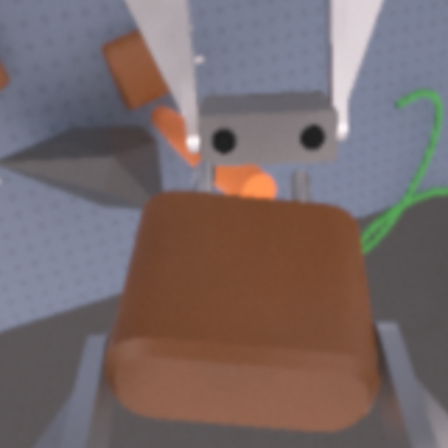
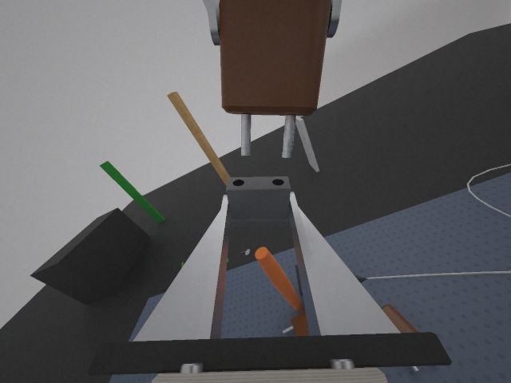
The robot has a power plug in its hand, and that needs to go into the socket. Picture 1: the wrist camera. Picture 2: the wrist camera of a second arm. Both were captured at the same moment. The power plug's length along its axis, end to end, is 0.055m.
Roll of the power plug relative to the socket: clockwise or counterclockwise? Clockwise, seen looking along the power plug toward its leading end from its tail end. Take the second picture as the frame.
clockwise
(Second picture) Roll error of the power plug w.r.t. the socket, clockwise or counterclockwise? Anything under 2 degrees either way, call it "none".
clockwise
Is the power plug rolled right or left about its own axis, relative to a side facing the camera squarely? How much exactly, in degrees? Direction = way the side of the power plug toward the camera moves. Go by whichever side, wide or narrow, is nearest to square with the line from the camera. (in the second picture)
left, 5 degrees
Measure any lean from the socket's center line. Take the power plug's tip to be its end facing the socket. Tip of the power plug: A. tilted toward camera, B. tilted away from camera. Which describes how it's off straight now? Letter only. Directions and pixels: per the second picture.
A
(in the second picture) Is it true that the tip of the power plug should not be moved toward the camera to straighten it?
Yes
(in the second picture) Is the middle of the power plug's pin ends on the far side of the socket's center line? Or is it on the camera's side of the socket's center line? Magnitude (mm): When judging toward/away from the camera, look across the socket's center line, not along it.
far side, 4.0 mm
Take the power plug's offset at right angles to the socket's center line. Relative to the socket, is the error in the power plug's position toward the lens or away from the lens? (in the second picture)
Away from the lens
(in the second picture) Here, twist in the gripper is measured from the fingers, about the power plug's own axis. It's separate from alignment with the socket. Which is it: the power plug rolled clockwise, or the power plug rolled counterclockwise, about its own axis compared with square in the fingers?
clockwise
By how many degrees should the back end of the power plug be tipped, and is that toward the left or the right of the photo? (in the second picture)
4°, toward the left.
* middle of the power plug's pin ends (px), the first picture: (252, 173)
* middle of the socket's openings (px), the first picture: (268, 139)
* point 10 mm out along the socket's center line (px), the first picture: (270, 151)
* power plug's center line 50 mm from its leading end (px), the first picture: (242, 369)
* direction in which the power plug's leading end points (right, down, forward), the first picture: [0.05, -0.73, 0.68]
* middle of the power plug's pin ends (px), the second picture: (265, 157)
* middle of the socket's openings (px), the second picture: (258, 182)
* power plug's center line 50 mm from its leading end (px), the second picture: (273, 19)
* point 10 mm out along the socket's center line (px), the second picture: (257, 163)
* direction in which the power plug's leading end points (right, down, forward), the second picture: [-0.03, 0.94, 0.33]
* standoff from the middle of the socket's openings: 11.1 mm
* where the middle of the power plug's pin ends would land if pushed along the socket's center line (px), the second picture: (266, 177)
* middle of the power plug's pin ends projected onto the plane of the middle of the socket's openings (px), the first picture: (251, 159)
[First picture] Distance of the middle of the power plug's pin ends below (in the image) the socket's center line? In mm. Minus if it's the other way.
4.2
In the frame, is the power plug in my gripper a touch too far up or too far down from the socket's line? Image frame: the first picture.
down
